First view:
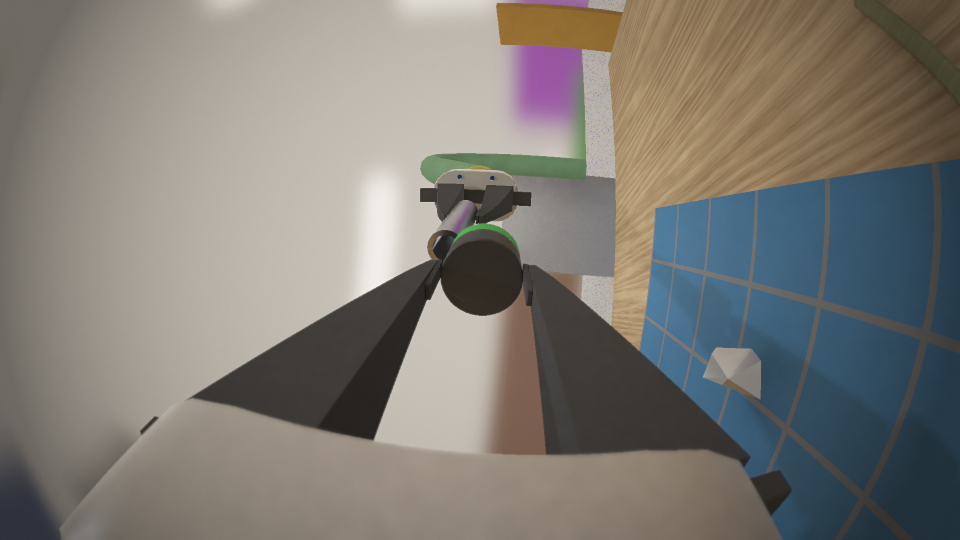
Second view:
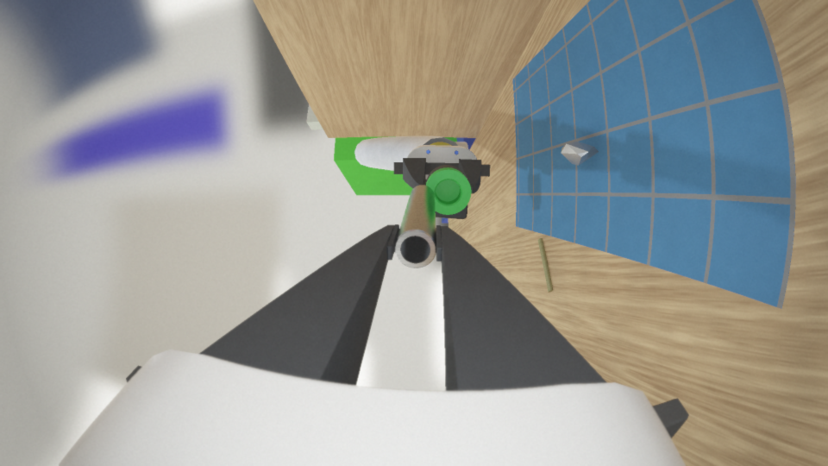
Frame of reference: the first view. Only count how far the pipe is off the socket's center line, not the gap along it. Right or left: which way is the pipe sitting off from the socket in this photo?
left
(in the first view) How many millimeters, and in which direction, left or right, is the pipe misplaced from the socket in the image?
20 mm, left
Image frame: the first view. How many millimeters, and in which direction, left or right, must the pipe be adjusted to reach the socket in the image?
20 mm, right
